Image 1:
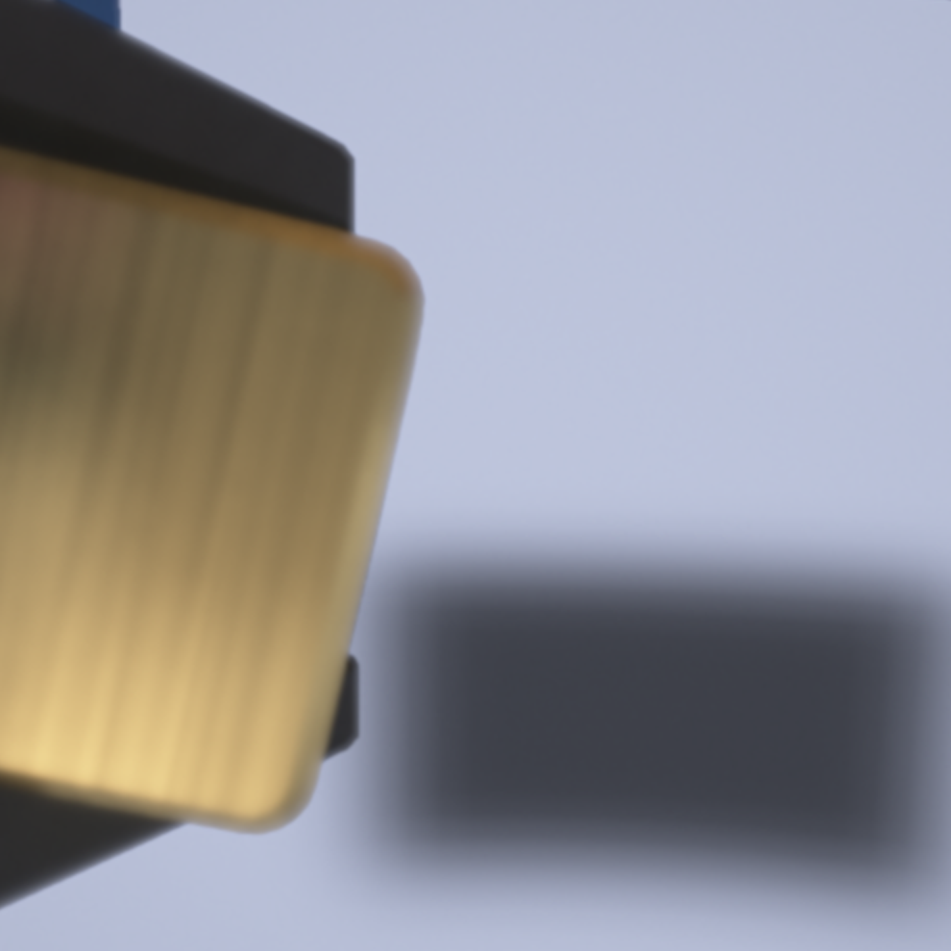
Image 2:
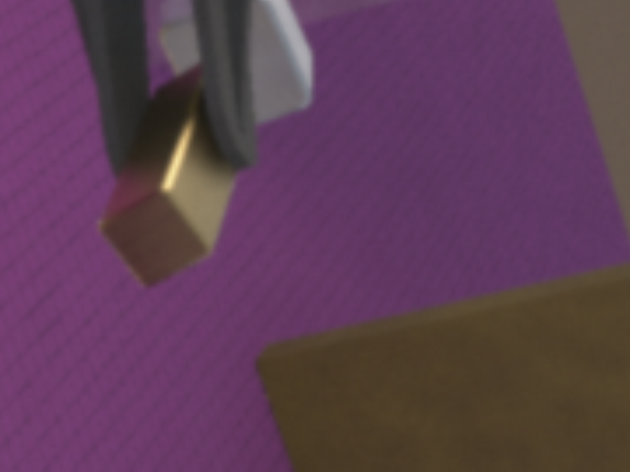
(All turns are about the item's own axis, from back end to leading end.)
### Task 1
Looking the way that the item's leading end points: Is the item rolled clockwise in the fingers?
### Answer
yes
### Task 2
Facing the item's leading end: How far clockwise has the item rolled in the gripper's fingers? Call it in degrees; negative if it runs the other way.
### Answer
-13
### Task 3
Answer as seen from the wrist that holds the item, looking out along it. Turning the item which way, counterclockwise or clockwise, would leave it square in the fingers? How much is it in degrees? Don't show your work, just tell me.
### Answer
13° counterclockwise
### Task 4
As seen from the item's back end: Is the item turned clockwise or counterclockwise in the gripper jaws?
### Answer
clockwise
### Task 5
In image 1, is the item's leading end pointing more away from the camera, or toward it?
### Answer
away
